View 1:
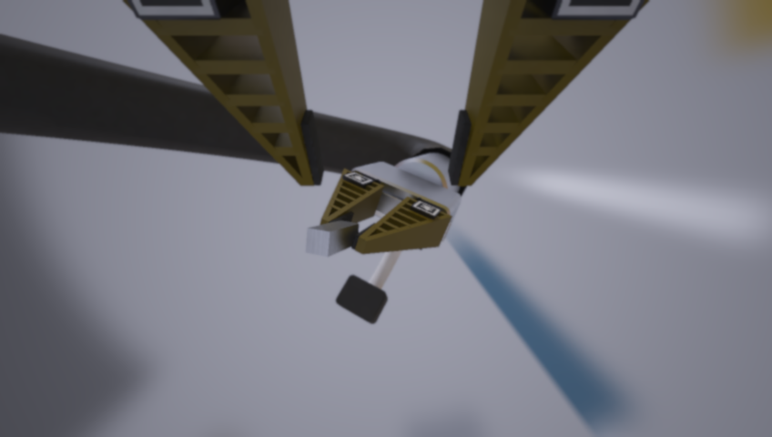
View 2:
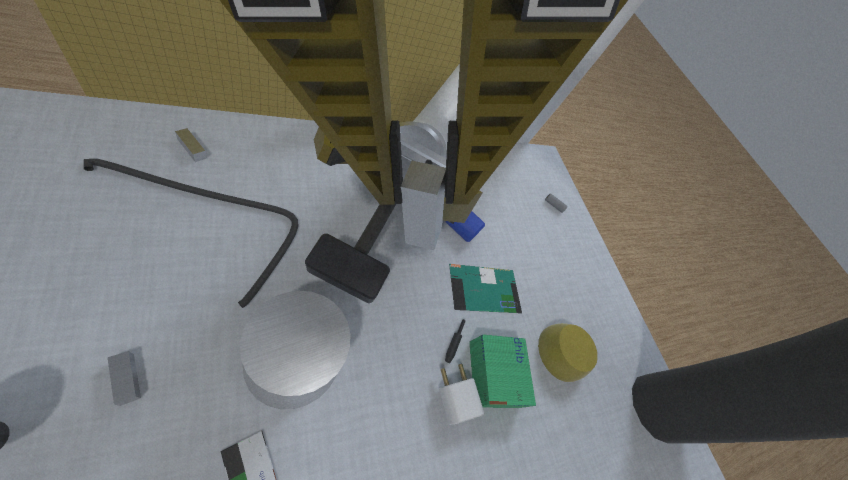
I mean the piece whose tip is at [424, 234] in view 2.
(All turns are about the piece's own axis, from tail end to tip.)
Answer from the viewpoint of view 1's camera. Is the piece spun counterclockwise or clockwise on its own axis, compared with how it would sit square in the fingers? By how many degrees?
16° counterclockwise

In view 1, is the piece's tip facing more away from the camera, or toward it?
toward

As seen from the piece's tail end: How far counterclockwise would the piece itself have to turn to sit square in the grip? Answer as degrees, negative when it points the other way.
16
